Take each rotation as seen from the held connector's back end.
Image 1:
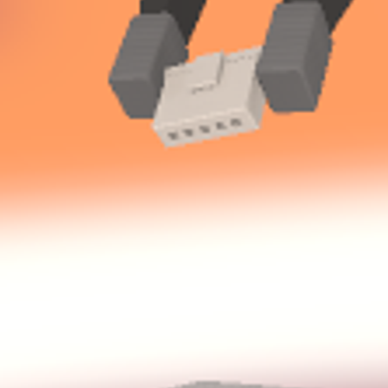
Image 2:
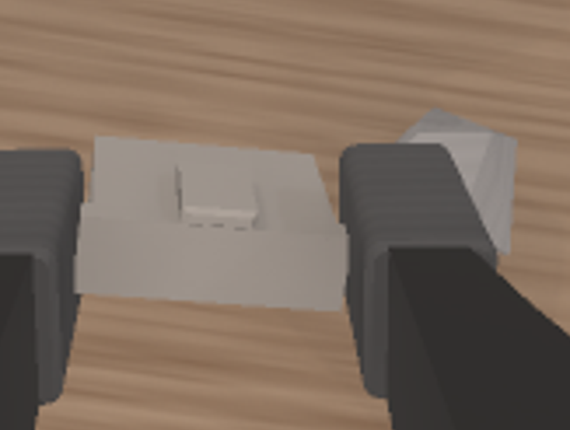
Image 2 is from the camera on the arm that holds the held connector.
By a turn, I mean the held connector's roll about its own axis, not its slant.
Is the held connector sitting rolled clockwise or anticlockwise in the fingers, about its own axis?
Clockwise
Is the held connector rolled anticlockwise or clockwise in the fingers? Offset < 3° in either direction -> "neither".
Clockwise
